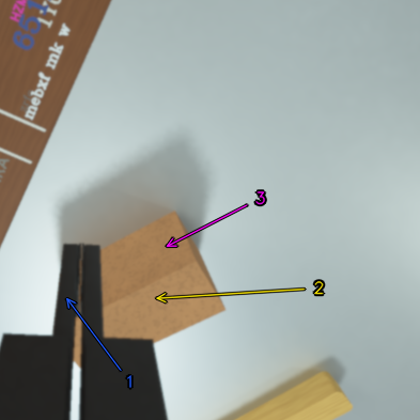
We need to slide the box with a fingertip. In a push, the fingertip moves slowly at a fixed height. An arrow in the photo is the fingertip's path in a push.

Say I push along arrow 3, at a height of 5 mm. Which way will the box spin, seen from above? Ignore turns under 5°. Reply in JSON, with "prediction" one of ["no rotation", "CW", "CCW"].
{"prediction": "no rotation"}
